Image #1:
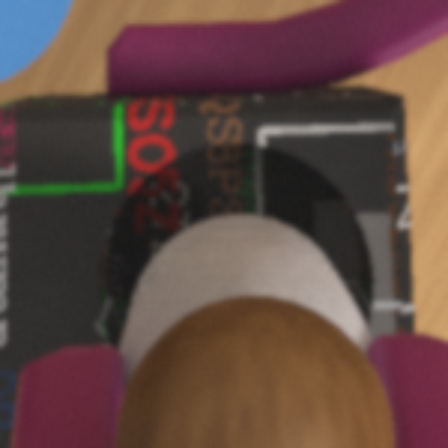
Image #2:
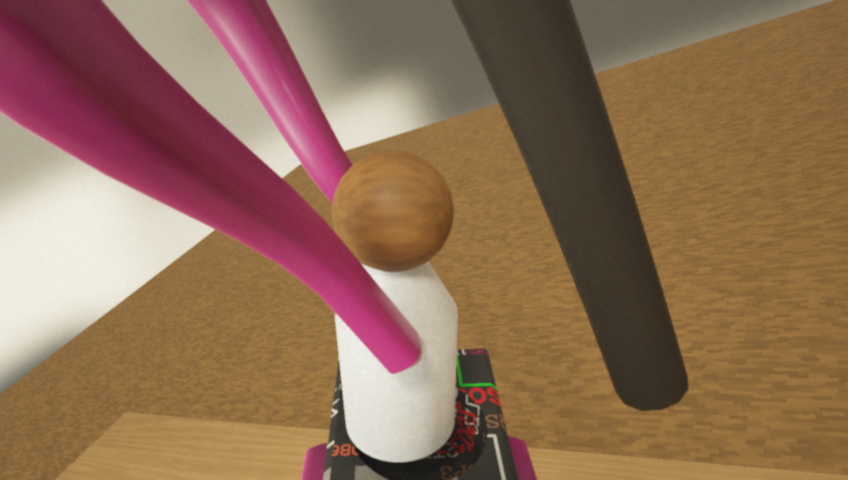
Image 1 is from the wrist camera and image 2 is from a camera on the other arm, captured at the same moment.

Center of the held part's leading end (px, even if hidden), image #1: (239,328)
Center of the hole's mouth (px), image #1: (236,284)
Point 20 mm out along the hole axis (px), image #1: (240,319)
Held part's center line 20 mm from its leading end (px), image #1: (245,371)
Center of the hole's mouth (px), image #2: (419,426)
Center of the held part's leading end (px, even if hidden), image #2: (400,419)
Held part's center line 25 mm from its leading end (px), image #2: (396,311)
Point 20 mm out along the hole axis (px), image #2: (418,344)
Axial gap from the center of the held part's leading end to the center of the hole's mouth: 2.4 mm
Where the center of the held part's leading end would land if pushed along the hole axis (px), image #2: (400,428)
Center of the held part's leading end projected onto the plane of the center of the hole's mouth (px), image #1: (239,324)

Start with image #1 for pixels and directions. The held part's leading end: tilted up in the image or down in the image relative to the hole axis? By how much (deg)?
0°

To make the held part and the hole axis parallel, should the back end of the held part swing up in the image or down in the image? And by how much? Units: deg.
0°

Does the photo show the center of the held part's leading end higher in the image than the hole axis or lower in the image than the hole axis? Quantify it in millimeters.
3.6 mm lower

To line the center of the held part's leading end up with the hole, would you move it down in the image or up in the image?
Up

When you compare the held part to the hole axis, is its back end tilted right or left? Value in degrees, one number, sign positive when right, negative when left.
0

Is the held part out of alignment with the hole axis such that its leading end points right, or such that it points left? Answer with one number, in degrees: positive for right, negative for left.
0
